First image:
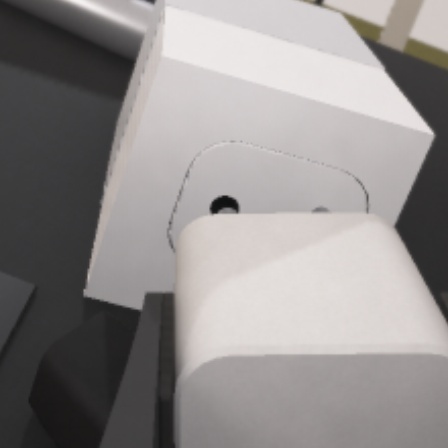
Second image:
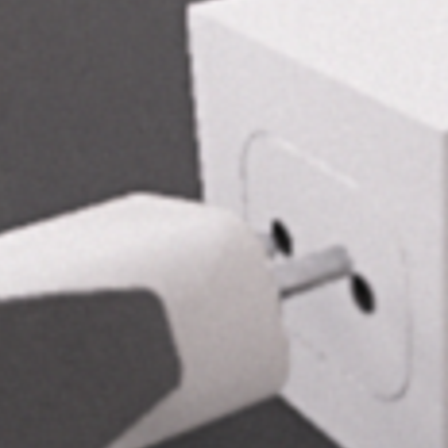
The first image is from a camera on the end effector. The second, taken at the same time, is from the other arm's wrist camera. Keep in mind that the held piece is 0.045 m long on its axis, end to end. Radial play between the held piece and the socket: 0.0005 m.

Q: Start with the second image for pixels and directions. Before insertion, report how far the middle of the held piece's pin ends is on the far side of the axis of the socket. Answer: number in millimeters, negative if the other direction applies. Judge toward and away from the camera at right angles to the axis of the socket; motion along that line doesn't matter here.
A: -1.5

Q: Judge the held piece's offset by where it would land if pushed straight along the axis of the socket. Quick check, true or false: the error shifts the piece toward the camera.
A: True

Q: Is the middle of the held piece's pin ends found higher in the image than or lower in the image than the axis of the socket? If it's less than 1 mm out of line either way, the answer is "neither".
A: higher

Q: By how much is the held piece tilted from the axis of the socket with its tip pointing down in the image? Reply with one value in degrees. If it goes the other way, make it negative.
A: 1

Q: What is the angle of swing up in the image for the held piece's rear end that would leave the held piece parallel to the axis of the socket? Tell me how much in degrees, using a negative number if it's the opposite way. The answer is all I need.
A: -1

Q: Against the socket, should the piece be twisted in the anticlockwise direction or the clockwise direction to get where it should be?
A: clockwise

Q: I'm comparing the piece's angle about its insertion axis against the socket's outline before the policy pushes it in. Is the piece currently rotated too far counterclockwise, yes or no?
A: Yes.

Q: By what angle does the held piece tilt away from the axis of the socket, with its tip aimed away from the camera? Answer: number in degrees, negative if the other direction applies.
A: 1
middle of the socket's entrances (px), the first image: (268, 220)
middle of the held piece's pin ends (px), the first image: (273, 215)
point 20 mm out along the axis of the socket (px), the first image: (283, 292)
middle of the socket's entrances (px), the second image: (320, 265)
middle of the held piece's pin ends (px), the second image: (306, 251)
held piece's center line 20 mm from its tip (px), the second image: (172, 298)
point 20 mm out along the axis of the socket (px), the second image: (189, 315)
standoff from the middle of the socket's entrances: 2.1 mm
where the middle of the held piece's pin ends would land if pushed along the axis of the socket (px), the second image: (319, 246)
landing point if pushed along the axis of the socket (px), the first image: (272, 209)

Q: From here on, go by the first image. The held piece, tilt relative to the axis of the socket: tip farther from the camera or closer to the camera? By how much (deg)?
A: farther, 1 deg
